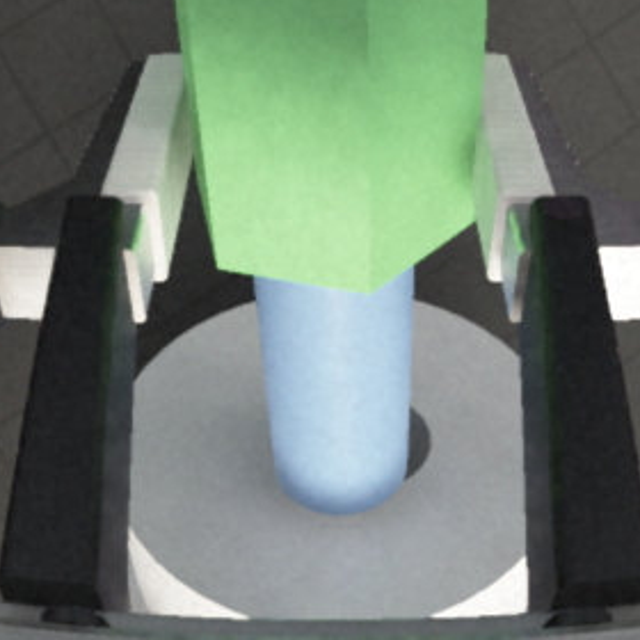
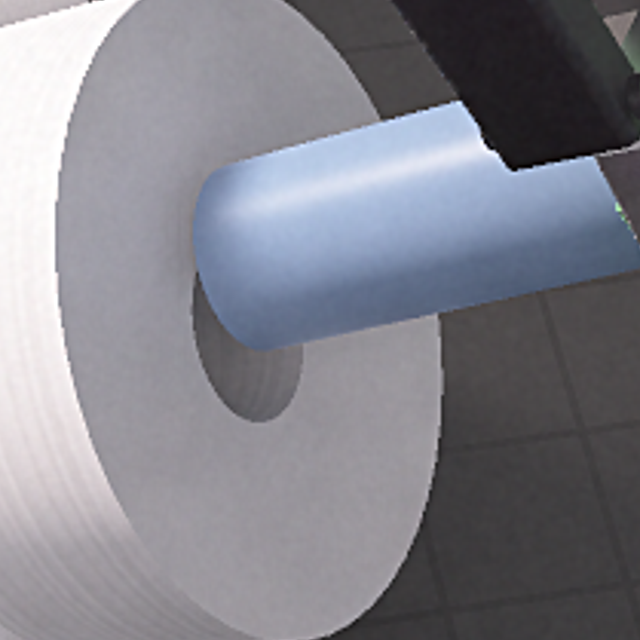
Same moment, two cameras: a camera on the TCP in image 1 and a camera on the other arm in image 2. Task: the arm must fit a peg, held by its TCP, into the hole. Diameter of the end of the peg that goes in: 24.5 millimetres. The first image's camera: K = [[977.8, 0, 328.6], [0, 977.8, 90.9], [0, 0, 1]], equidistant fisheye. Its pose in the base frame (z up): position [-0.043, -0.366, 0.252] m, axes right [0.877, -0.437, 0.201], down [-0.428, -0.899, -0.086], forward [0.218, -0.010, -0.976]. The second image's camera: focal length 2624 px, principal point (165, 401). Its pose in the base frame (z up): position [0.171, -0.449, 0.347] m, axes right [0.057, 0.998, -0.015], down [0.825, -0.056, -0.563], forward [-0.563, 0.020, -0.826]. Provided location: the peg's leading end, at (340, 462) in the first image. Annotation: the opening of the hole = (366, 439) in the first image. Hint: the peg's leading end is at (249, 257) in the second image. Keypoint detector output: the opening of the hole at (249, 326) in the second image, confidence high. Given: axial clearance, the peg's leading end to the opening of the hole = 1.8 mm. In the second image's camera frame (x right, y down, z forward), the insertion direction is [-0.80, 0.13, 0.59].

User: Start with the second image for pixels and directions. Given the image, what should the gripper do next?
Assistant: Swing the peg's rear end 2° toward the bottom of the picture, pivoting on its tip. Move the peg 9 mm toward the bottom of the picture. Then slide it straight in.

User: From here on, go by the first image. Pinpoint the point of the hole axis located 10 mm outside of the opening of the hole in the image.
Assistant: (367, 404)

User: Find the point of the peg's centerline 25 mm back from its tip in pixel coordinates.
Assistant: (337, 371)

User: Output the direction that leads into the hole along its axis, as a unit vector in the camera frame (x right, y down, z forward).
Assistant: [0.00, 0.88, 0.48]

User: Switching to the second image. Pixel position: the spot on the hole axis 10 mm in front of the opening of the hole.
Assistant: (313, 315)

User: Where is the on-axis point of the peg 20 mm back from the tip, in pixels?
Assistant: (381, 225)

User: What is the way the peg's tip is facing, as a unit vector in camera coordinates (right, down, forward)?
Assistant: [-0.80, 0.17, 0.58]

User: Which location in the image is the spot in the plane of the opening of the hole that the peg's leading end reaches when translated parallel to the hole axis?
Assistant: (238, 260)

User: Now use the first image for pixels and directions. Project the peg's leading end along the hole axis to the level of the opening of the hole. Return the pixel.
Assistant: (340, 467)

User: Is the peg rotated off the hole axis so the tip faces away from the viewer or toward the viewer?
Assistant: Away
